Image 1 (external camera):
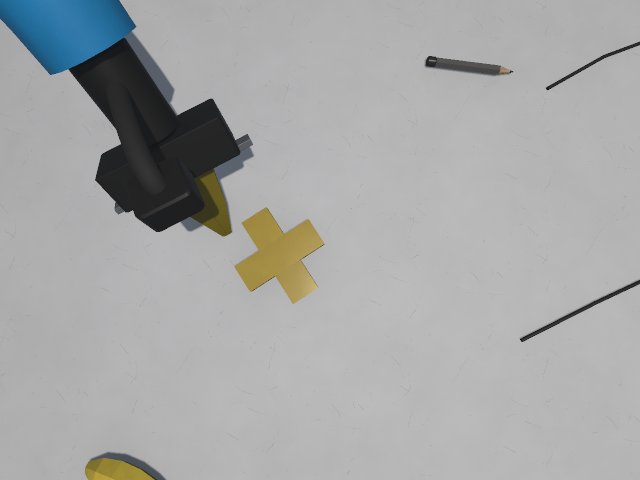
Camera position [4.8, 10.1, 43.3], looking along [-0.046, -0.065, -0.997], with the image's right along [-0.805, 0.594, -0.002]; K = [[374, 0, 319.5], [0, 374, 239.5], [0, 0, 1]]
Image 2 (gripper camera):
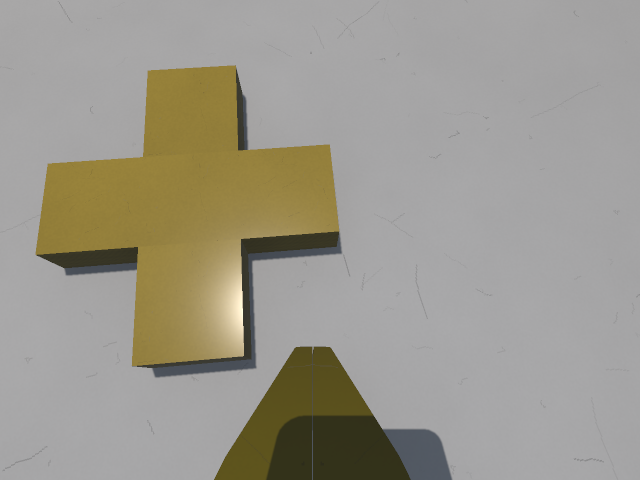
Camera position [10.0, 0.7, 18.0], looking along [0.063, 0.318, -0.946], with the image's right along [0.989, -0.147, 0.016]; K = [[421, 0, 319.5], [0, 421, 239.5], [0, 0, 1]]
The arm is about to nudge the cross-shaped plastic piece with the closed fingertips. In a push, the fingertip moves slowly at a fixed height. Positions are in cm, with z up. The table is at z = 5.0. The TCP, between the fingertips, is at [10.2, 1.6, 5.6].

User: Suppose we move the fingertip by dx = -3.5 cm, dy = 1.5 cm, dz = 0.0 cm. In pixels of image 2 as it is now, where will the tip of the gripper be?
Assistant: [186, 318]

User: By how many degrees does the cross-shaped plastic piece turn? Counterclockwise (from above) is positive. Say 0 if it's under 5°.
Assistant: -22
